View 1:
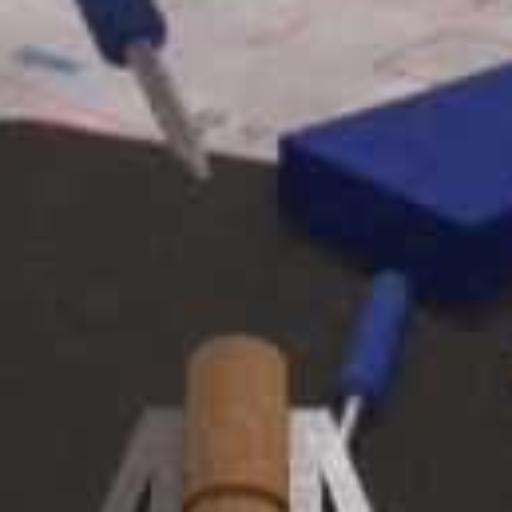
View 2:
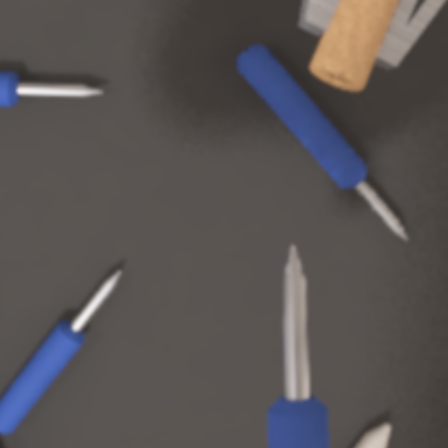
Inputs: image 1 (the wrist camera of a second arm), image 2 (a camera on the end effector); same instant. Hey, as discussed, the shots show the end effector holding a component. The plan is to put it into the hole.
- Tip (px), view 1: (206, 179)
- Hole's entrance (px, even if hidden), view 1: (237, 364)
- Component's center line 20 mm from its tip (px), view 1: (148, 69)
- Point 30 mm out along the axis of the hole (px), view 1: (238, 173)
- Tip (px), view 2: (293, 245)
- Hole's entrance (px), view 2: (335, 79)
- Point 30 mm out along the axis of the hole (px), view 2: (263, 250)
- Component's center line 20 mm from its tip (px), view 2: (296, 371)
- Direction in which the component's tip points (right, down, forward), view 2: [-0.03, -0.99, 0.11]
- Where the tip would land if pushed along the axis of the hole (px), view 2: (358, 88)
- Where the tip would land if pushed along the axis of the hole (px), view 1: (198, 356)
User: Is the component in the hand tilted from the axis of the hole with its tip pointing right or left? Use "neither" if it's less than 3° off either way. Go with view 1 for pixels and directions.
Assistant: Right
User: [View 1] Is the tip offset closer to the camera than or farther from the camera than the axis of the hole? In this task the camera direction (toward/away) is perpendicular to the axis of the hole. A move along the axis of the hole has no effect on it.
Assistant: Closer
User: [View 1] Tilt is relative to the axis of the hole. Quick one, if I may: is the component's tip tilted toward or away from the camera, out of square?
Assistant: Away
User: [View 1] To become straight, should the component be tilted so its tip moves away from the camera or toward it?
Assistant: It should be tilted so its tip moves toward the camera.
